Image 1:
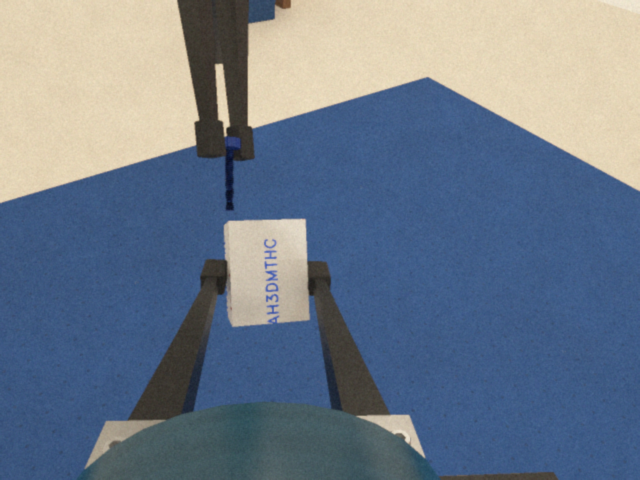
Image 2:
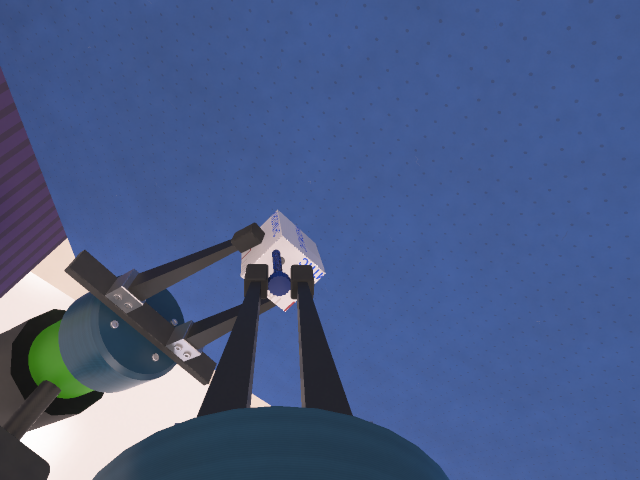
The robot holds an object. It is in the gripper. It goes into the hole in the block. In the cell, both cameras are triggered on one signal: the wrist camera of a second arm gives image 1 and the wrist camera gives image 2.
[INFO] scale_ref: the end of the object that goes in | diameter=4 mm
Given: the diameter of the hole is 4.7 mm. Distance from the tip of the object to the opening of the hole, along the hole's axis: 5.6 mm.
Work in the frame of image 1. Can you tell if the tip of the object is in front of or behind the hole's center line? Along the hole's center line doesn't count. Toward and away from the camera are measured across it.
behind
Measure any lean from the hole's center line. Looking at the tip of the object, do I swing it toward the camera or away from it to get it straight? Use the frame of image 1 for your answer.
Toward
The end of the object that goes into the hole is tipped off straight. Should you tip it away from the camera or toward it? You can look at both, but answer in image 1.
toward
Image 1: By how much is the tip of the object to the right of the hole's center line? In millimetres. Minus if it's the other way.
-6.5
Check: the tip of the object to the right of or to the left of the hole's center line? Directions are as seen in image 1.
left
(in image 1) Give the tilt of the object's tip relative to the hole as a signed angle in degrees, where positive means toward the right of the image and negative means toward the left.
-2°
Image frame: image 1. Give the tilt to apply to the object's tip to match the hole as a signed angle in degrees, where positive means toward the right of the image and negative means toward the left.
+2°
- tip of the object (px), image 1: (229, 211)
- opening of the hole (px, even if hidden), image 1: (245, 223)
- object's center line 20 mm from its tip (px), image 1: (229, 164)
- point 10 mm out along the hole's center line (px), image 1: (244, 199)
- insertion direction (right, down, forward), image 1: [0.04, 1.00, -0.01]
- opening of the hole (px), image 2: (280, 261)
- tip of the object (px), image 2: (276, 253)
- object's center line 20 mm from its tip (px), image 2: (278, 273)
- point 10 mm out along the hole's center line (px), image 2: (281, 269)
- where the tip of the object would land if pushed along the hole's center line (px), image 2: (275, 248)
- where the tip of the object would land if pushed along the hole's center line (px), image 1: (230, 223)
